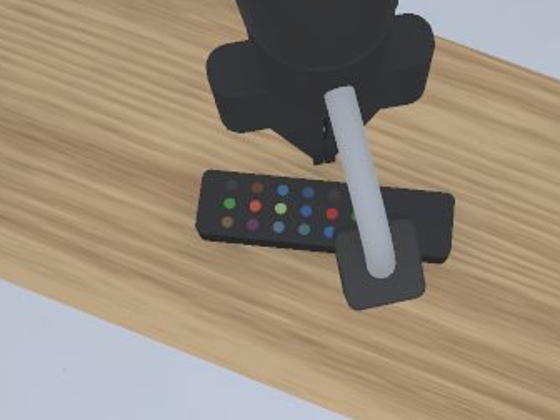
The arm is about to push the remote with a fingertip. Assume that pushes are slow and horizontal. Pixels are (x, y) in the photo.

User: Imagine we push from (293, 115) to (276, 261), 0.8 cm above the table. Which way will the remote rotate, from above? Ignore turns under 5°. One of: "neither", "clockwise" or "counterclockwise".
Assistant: counterclockwise
